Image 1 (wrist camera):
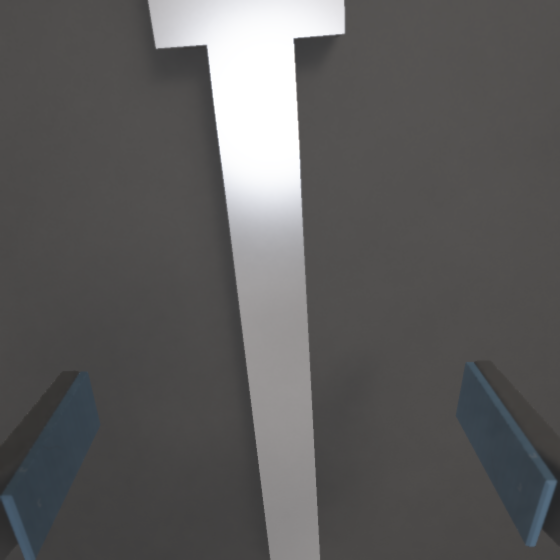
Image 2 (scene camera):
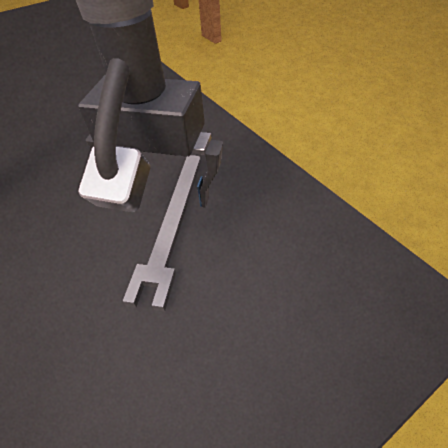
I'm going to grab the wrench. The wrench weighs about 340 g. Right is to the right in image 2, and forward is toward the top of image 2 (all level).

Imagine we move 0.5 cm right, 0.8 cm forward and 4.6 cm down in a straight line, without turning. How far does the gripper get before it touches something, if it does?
About 4.2 cm
